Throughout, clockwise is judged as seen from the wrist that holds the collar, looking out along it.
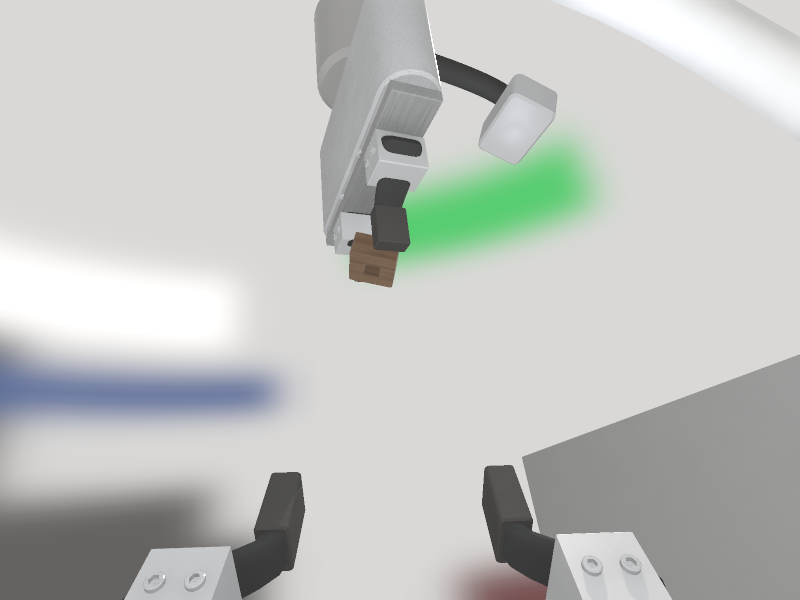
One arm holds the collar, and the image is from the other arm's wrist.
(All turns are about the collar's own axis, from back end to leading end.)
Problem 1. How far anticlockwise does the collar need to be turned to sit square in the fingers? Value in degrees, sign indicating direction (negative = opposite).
+15
